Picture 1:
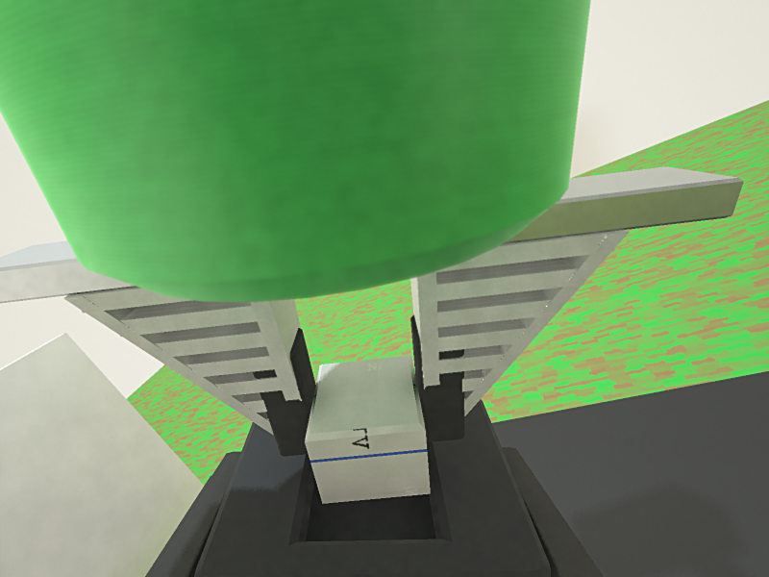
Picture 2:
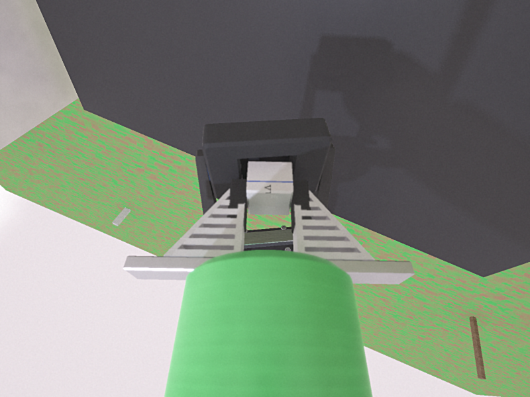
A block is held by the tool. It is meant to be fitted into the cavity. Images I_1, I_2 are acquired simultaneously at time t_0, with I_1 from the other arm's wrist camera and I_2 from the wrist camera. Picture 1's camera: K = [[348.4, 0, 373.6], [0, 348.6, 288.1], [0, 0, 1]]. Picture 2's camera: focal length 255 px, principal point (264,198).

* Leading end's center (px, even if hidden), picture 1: (375,455)
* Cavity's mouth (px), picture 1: (370,470)
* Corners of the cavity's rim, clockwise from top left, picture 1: (317,423), (422,421), (443,534), (297,537)
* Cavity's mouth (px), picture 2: (266,176)
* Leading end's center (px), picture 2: (269,174)
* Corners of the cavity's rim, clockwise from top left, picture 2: (240,160), (293,157), (289,189), (243,192)
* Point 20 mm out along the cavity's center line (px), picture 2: (270,205)
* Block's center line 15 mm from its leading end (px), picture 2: (269,196)
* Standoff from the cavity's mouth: 1.4 mm
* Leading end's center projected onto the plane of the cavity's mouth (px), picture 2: (269,172)
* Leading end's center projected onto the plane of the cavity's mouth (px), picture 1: (375,458)

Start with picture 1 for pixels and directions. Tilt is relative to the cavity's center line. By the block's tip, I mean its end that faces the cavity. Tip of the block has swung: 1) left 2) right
2

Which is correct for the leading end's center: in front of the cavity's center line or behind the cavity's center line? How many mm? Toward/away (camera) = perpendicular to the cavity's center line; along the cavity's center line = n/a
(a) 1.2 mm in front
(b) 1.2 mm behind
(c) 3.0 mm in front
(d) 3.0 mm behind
d

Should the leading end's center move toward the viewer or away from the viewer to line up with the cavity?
Toward

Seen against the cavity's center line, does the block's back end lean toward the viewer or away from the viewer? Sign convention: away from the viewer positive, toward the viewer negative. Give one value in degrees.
0
